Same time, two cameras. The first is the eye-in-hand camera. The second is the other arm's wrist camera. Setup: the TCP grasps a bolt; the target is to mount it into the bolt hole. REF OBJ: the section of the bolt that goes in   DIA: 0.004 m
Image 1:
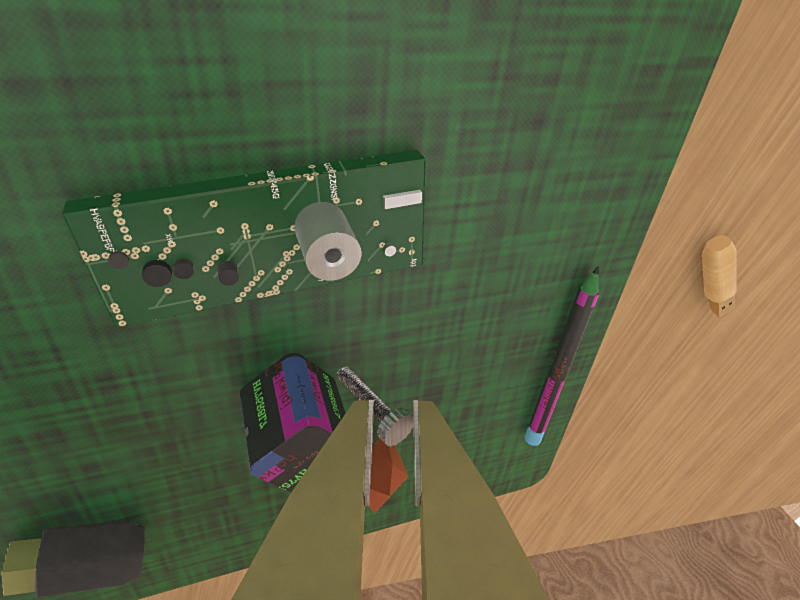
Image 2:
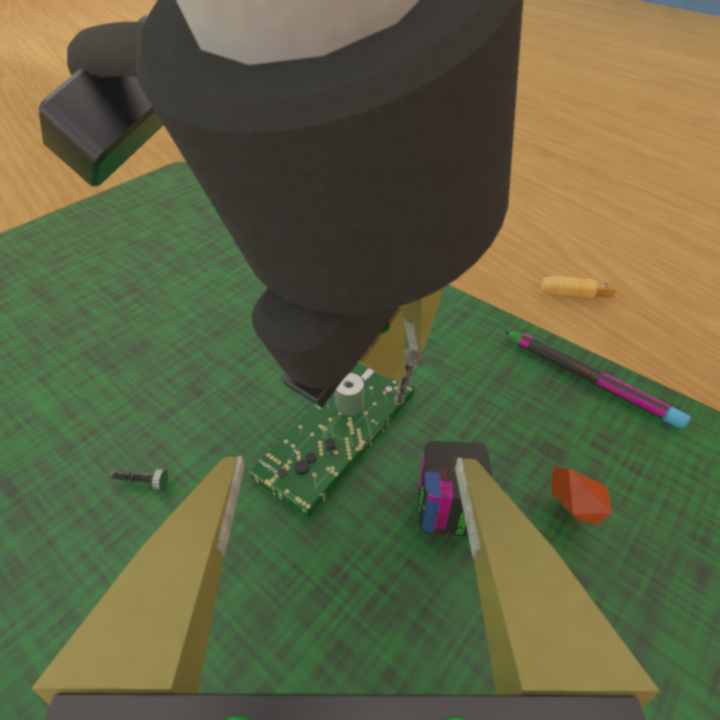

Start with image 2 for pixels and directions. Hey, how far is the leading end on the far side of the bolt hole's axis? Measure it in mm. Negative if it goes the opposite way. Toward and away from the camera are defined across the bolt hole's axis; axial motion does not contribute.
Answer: -19

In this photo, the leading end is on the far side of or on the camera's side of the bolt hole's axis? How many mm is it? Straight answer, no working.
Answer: camera's side, 19 mm

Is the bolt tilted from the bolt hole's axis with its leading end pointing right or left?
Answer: left

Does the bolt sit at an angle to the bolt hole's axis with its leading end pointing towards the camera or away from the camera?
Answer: towards

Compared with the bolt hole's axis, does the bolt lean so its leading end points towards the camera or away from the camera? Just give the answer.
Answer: towards
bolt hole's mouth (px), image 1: (334, 257)
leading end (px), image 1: (342, 372)
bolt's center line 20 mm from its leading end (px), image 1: (388, 418)
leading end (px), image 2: (398, 401)
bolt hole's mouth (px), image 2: (348, 383)
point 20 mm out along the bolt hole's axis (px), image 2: (348, 355)
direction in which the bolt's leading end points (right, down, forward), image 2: [-0.21, 0.85, 0.49]
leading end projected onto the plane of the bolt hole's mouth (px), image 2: (397, 415)
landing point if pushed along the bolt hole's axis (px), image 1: (333, 345)
